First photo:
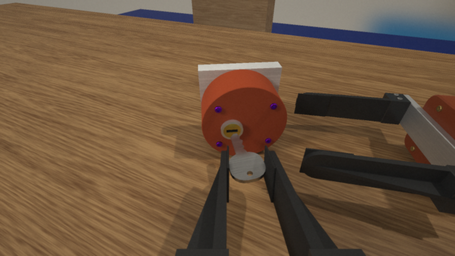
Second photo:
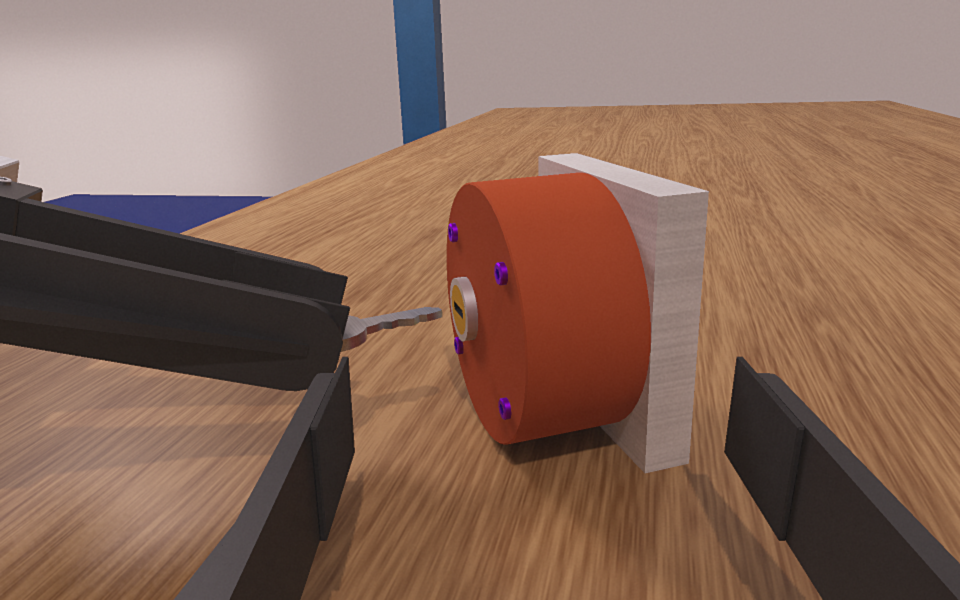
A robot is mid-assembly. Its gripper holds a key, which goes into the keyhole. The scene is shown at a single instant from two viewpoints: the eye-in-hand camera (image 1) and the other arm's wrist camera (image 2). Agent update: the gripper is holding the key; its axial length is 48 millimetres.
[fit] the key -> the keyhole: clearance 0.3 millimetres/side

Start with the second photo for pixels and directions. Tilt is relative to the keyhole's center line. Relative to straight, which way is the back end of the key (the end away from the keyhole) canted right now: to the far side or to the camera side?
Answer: Camera side

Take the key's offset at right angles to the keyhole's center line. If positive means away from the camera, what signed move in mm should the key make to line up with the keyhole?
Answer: +1.8 mm

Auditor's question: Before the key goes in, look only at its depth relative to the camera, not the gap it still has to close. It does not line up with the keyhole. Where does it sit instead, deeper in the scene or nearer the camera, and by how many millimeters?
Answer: Nearer the camera, 1.8 mm

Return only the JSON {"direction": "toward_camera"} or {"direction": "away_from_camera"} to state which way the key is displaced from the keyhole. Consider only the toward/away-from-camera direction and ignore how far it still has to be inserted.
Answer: {"direction": "toward_camera"}

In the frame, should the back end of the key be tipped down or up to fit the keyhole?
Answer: up
